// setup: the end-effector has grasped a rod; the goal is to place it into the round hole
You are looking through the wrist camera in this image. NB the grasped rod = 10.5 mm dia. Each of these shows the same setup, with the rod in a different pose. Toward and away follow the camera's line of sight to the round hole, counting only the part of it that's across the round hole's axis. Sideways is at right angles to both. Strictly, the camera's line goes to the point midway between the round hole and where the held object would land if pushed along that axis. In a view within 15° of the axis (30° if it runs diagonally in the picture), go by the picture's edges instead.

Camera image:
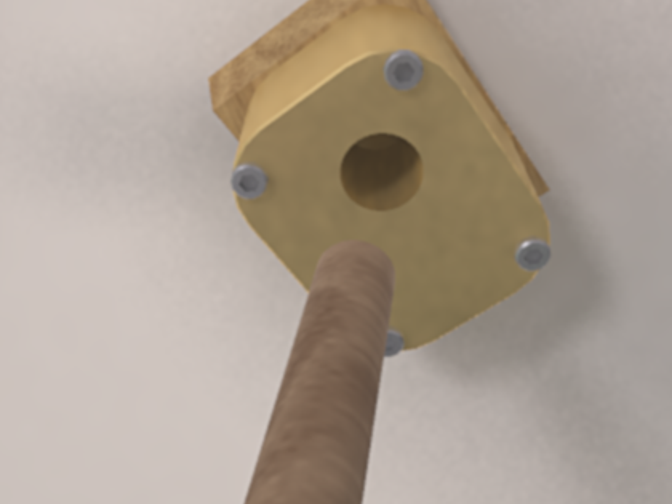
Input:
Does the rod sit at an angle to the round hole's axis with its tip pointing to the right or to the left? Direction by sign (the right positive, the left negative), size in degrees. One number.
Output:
7
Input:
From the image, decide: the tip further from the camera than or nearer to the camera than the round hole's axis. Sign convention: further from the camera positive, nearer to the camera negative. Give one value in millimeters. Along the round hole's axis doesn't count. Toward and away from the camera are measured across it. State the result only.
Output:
2.8
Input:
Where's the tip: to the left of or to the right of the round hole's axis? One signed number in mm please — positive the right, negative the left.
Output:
-4.7

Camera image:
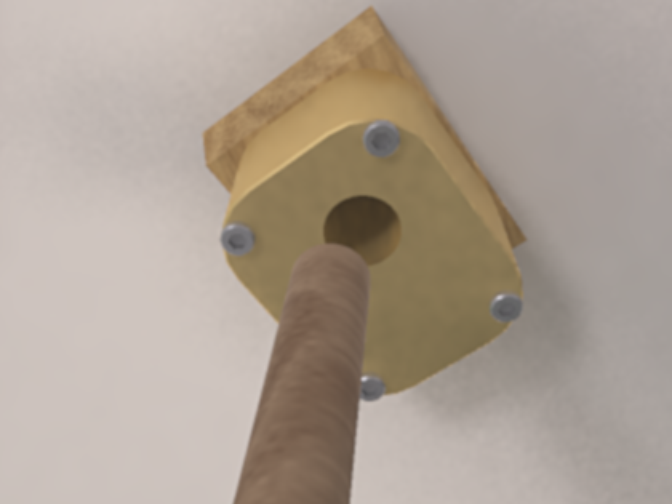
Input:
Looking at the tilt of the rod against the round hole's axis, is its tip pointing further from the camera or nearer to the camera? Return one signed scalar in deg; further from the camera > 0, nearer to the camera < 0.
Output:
0
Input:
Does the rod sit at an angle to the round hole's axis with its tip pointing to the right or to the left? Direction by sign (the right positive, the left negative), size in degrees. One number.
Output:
4
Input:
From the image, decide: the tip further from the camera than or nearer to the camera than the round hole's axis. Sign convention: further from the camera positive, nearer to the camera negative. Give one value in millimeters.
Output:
-7.3
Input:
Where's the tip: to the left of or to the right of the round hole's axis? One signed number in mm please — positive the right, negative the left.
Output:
-4.7

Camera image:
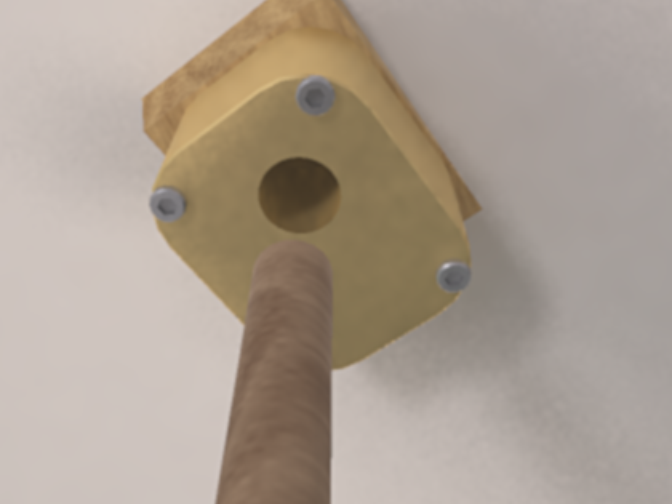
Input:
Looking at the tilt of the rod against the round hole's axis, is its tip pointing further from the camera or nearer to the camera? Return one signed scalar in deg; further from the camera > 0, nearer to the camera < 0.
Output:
0
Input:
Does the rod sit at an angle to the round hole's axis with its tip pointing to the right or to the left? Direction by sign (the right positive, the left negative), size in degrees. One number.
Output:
0
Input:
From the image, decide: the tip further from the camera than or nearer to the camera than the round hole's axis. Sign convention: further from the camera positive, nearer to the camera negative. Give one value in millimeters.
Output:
0.0
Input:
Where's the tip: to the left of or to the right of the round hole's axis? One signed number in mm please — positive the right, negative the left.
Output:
0.0

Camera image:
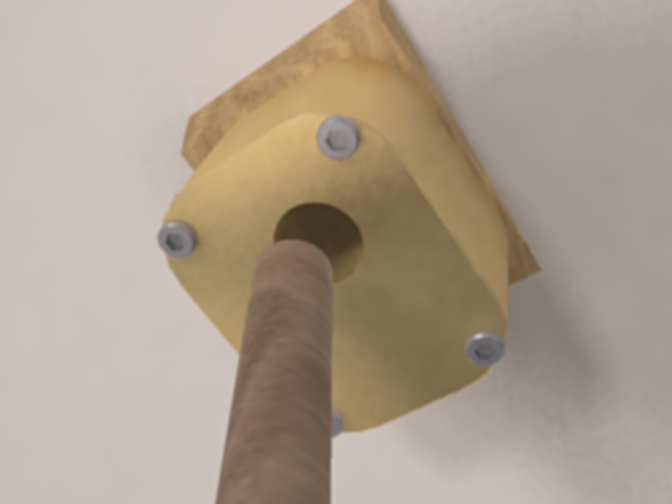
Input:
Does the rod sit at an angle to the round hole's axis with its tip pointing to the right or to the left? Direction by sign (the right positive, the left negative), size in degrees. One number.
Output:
-9
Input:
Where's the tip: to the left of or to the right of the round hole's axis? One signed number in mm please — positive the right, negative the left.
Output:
-1.4

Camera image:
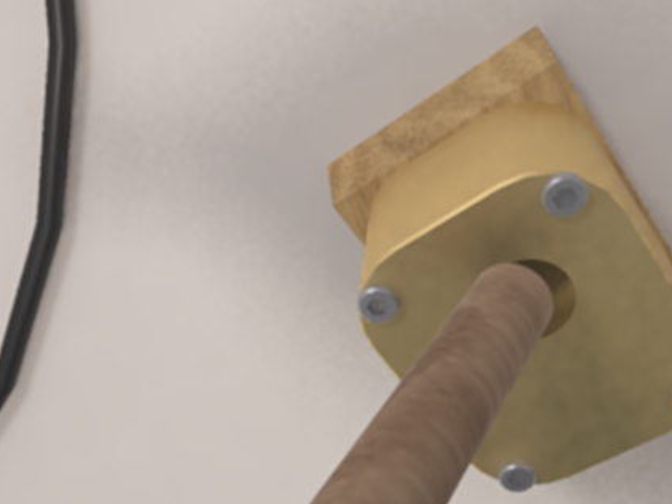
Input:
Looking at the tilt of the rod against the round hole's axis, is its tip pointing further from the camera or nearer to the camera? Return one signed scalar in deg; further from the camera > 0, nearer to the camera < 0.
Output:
6
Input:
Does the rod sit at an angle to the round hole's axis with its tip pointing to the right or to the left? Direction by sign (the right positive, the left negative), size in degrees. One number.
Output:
21
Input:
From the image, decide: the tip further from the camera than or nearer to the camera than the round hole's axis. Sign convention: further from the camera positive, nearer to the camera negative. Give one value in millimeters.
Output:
-5.3
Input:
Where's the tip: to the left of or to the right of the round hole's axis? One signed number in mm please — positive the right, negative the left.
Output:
-2.0
